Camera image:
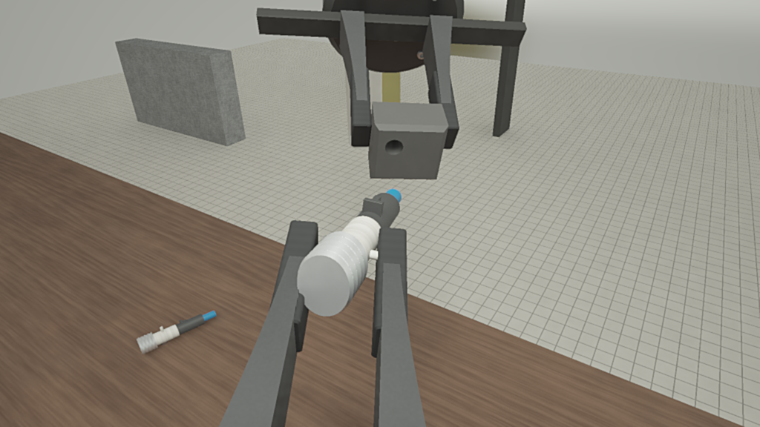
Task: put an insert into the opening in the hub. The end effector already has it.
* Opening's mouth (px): [394, 147]
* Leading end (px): [393, 196]
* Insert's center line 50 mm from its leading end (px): [349, 253]
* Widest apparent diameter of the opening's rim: 18 px
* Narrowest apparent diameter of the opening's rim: 15 px
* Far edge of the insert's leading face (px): [393, 204]
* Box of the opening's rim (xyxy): [384, 139, 403, 154]
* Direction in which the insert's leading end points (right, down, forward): [0.27, -0.34, 0.90]
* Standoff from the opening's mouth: 19.4 mm
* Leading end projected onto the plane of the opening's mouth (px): [389, 163]
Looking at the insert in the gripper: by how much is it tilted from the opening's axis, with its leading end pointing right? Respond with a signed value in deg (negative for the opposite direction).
16
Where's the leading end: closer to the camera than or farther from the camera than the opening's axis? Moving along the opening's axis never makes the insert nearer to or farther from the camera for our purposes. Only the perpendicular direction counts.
Farther
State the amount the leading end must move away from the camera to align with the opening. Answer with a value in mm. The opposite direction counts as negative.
-7.5
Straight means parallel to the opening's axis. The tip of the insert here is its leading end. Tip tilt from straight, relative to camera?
27° away from the camera.
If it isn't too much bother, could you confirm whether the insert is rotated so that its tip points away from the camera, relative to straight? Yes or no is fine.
Yes
